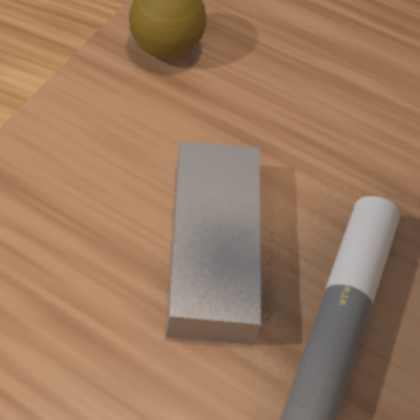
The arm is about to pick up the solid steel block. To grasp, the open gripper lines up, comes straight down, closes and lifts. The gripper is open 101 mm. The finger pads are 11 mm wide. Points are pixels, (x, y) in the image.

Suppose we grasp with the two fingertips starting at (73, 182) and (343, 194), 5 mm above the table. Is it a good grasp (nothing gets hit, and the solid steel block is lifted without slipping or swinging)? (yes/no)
yes
